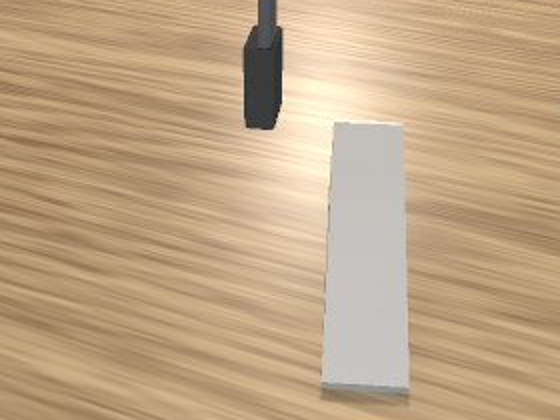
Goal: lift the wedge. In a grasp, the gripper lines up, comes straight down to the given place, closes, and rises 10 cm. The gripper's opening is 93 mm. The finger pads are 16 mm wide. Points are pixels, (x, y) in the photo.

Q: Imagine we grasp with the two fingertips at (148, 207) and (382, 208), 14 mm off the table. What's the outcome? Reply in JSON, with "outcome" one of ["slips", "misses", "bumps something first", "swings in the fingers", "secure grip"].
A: {"outcome": "bumps something first"}
